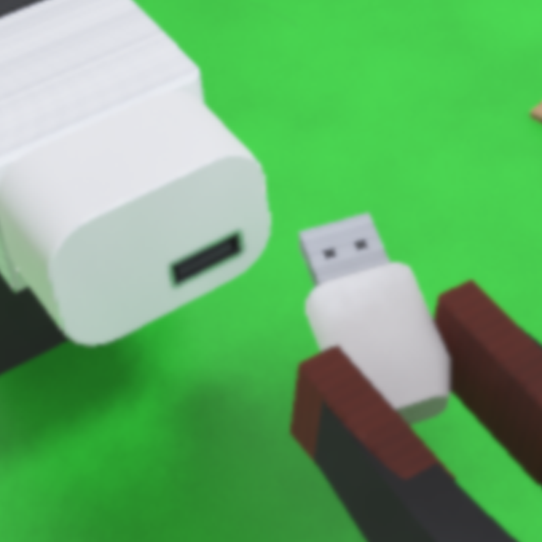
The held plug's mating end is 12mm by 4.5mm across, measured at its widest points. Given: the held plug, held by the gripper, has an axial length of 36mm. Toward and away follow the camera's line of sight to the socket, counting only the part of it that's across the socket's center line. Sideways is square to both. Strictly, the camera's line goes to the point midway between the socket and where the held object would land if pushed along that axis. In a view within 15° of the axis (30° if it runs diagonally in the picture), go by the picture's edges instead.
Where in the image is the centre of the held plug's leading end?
(333, 229)

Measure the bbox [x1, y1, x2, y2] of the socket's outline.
[171, 231, 241, 285]

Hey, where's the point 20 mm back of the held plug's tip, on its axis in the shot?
(374, 328)

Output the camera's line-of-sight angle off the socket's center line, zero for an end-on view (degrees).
49

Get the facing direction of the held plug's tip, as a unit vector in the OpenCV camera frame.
[-0.41, -0.72, 0.55]

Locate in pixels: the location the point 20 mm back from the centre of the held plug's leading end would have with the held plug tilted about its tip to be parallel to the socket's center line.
(402, 300)

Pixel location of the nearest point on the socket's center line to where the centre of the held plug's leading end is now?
(240, 297)

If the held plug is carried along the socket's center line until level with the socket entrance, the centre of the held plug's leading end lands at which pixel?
(298, 192)

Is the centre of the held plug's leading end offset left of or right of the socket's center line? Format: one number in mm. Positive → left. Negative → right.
-18.1

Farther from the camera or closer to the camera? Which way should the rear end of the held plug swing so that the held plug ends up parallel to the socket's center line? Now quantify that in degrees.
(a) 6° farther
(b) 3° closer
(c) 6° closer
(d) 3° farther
c

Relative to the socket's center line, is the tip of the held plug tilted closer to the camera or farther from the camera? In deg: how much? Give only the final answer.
6° closer

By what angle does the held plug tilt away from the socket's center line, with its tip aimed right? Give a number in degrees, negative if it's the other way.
18

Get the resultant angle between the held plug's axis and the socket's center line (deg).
19
